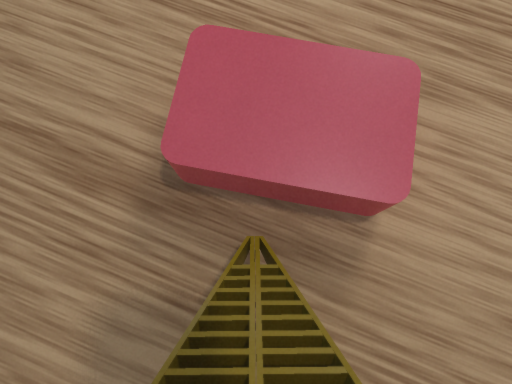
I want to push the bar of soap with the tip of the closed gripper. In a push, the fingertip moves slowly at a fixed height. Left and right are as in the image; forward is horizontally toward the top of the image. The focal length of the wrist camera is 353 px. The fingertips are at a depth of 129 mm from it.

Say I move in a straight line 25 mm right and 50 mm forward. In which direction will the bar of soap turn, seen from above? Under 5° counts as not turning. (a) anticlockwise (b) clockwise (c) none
a

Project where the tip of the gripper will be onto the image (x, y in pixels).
(317, 116)
